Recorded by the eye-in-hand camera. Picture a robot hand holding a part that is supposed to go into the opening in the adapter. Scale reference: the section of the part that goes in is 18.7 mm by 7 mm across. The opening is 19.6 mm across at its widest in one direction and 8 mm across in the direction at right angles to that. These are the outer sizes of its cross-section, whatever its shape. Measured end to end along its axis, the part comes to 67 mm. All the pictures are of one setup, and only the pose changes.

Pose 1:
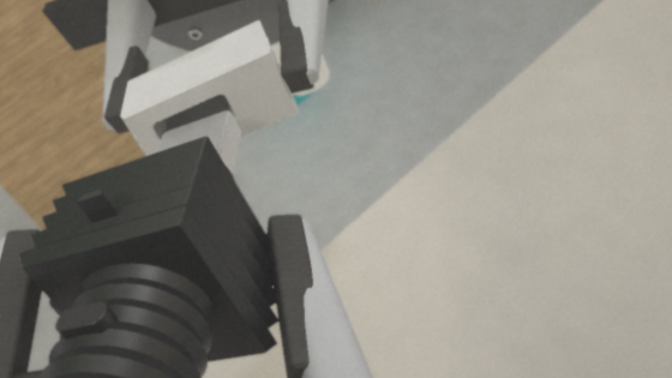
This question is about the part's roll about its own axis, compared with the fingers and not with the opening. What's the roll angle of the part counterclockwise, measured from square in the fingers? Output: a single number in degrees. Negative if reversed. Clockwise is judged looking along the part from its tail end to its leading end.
26

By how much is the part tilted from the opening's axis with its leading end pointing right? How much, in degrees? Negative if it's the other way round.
12

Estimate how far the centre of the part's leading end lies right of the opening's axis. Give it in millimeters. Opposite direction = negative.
2

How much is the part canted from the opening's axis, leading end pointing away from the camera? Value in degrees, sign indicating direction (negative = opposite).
-4

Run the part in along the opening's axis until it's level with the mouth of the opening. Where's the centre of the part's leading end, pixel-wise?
(201, 123)

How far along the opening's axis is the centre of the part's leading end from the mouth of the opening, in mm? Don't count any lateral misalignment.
4 mm

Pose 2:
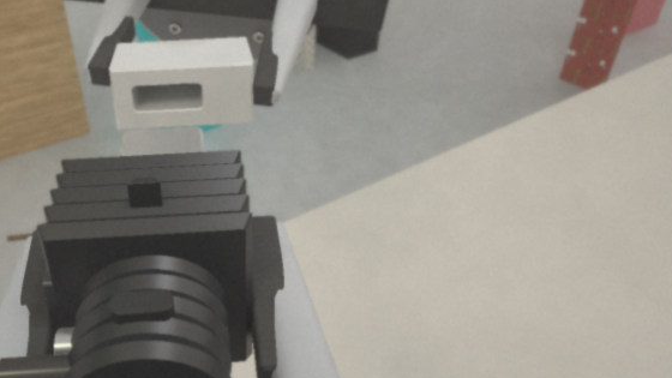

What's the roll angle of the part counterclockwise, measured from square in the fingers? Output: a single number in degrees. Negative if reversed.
0

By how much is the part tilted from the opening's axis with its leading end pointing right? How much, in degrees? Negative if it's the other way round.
0

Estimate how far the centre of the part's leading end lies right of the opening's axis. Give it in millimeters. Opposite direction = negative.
0

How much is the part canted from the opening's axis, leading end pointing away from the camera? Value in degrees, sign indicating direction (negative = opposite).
-1

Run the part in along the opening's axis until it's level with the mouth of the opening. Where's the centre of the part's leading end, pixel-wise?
(166, 97)

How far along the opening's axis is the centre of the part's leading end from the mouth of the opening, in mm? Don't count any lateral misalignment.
24 mm

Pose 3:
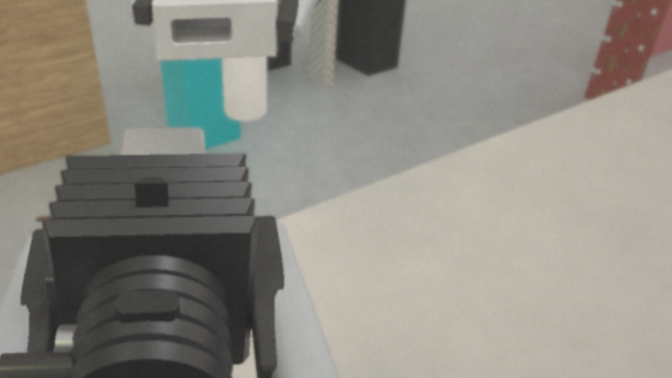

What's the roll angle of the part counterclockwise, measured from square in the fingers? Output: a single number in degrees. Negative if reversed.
-3

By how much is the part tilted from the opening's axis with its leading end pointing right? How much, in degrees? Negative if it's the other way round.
-3

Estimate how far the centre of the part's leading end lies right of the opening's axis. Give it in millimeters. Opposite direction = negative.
-7

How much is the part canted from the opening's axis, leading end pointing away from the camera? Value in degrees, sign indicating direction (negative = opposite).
-3

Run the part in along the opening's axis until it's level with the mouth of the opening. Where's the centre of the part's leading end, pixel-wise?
(176, 65)

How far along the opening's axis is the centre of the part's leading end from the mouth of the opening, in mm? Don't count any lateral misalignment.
52 mm

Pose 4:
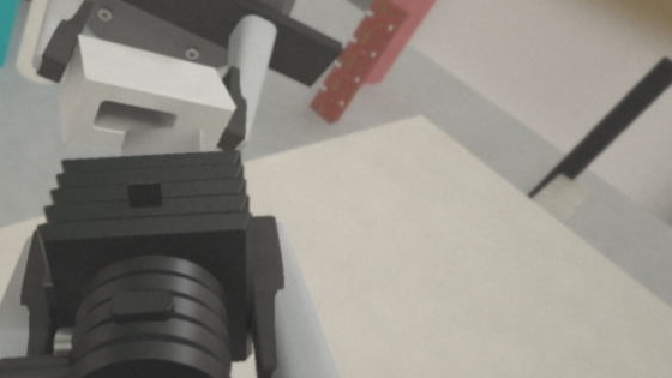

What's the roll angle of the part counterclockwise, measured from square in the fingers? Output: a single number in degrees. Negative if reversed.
0

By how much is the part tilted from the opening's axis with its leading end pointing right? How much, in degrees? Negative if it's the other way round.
12

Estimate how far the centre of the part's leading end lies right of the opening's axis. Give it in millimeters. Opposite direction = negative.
5

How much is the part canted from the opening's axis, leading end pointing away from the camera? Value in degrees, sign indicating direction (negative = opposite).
10

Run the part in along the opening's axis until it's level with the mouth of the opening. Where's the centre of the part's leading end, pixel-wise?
(159, 126)

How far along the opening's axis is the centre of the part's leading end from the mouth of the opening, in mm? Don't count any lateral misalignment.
6 mm

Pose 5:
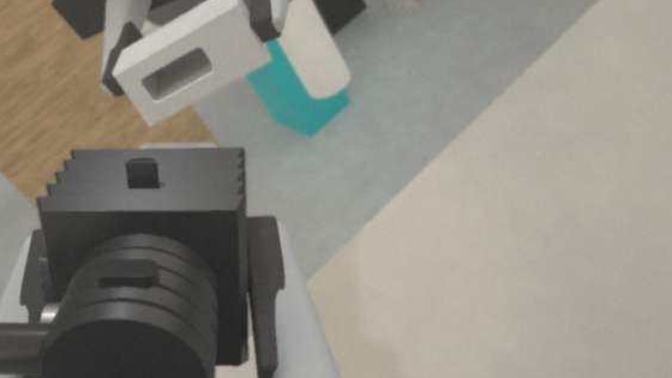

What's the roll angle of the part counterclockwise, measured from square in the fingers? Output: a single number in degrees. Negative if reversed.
0

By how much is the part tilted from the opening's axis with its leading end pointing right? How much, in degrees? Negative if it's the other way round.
4

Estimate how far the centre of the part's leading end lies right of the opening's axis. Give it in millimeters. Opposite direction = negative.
3

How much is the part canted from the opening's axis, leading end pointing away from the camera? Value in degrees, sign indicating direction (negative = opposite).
5

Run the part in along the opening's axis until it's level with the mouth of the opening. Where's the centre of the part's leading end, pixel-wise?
(182, 115)

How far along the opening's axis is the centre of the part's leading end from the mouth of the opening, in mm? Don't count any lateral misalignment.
23 mm

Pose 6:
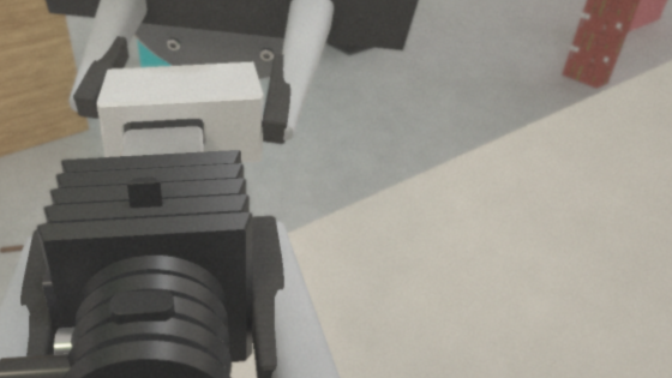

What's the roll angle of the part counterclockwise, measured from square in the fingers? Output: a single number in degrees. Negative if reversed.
0

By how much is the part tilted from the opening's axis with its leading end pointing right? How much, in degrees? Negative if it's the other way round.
0

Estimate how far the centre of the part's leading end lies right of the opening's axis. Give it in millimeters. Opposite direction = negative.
0

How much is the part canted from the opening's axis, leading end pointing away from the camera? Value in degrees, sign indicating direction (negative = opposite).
0

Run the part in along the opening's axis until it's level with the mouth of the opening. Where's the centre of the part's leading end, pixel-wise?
(164, 135)

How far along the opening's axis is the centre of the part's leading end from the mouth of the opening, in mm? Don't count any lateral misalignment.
2 mm

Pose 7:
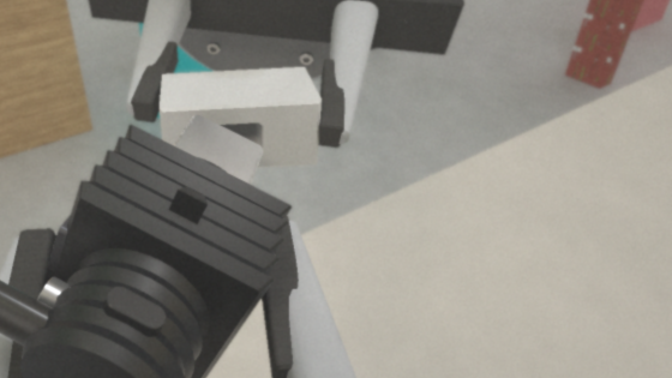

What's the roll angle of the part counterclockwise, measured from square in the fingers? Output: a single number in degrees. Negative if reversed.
-23

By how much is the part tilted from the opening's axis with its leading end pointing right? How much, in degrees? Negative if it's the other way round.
19

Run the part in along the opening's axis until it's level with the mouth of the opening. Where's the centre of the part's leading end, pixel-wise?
(223, 129)

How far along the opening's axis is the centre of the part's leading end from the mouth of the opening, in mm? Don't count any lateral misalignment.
5 mm

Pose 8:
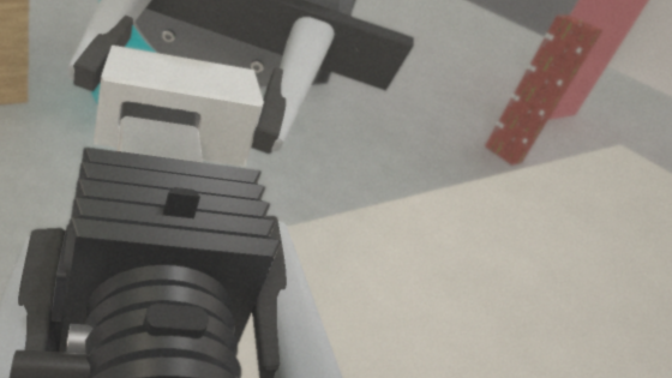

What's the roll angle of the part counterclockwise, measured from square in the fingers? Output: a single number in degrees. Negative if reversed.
-15

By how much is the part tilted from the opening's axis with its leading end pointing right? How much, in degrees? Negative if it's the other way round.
-3

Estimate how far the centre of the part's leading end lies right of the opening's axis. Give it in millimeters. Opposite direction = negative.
0

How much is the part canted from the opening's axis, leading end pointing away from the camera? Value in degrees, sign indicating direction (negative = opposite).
-4

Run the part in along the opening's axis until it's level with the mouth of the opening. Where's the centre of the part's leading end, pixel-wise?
(159, 123)

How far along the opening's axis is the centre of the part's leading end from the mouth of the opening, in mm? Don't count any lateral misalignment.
5 mm
